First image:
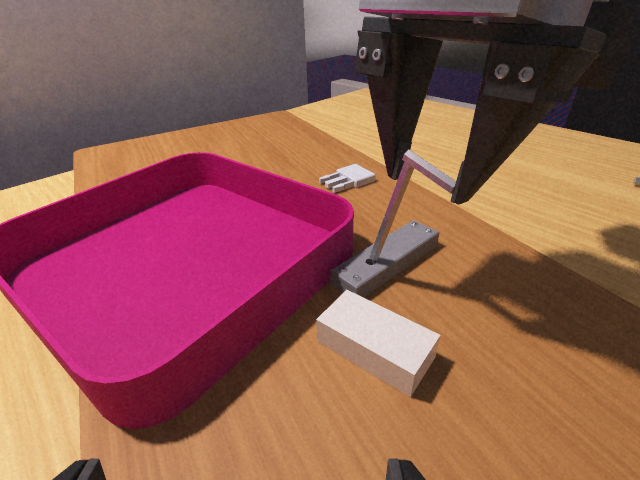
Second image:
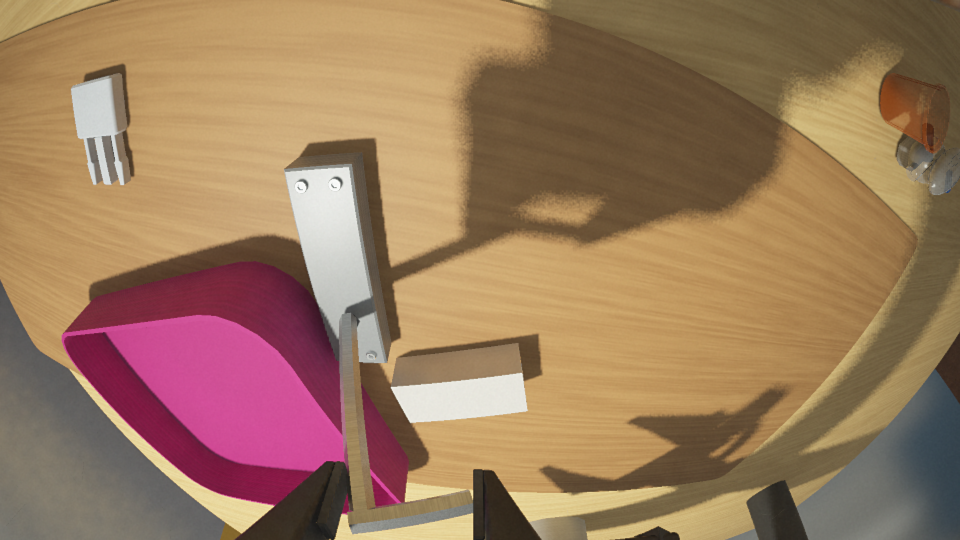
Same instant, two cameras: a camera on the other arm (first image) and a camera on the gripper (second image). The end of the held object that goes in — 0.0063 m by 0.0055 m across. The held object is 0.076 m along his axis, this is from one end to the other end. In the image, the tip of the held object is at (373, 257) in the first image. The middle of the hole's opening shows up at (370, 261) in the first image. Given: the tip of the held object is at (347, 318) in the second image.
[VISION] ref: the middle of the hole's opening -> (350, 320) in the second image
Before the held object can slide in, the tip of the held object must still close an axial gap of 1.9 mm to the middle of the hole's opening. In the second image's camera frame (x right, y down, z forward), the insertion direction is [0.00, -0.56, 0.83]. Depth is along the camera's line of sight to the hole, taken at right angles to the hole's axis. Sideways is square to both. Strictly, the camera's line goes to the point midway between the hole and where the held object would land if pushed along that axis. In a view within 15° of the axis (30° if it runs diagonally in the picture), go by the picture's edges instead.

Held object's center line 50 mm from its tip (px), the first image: (397, 195)
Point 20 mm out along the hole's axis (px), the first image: (372, 234)
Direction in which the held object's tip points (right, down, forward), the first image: [-0.13, 0.68, 0.72]
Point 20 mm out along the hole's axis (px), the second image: (336, 361)
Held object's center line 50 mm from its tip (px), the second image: (354, 441)
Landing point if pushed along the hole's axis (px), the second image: (349, 315)
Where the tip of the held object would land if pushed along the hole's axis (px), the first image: (373, 259)
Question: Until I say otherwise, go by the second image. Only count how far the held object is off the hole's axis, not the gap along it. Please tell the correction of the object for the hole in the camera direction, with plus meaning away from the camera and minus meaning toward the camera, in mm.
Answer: +2 mm
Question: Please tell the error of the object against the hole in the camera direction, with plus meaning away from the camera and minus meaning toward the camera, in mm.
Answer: -2 mm
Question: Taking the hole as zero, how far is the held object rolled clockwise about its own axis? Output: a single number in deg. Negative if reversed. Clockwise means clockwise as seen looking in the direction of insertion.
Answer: +1
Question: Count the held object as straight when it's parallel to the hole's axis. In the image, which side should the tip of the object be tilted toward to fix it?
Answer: Right
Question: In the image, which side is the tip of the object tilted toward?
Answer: Left
